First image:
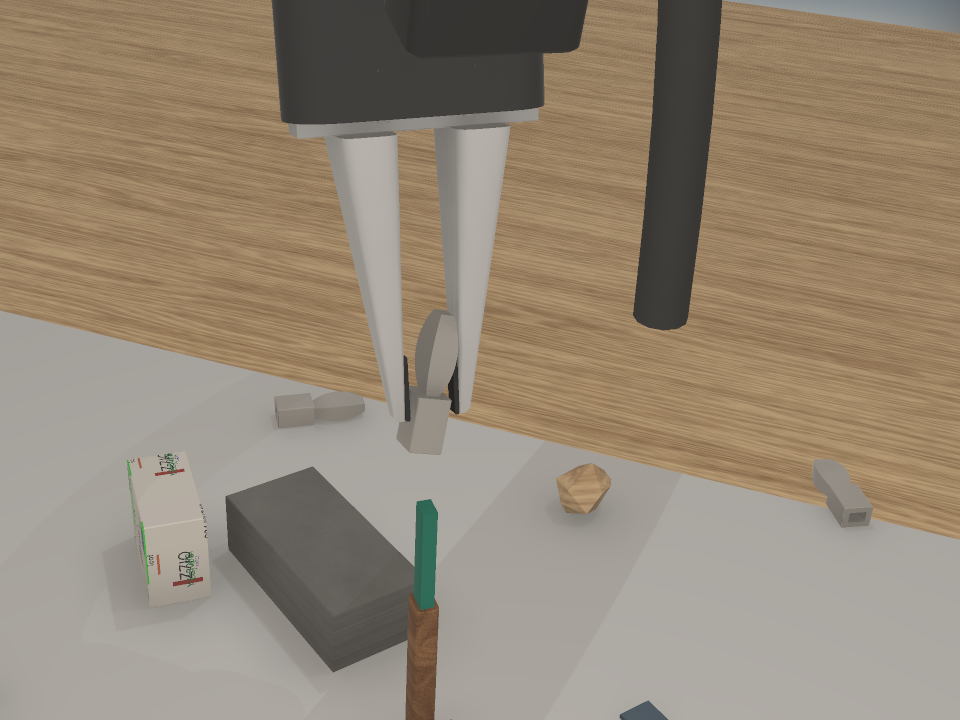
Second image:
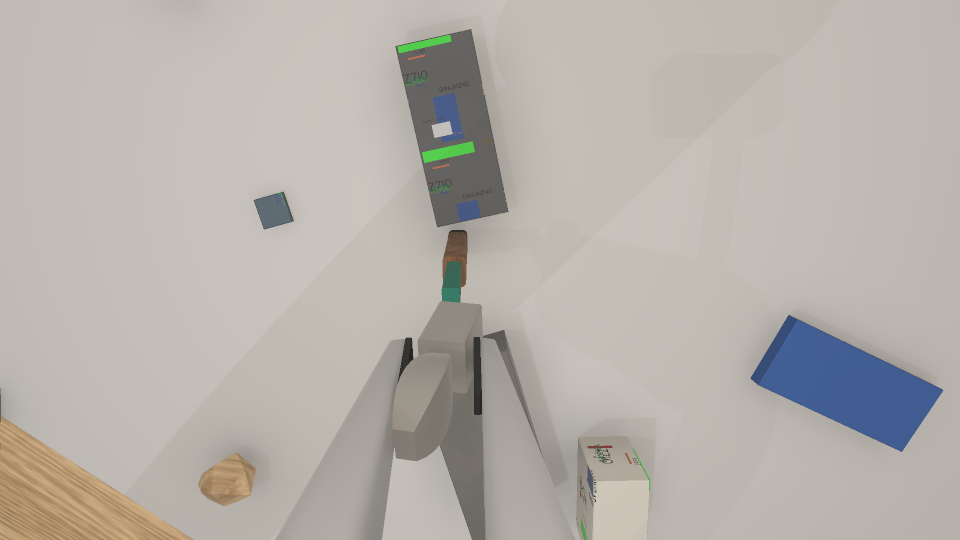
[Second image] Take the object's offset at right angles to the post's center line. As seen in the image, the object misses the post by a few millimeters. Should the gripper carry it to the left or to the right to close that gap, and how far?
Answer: To the left, 4.7 mm
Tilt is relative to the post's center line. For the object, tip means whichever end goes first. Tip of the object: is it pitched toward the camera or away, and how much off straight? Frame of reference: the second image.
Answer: Toward, 15°
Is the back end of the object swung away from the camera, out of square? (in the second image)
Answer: Yes
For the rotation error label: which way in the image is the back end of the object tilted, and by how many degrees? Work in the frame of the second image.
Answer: Left, 12°
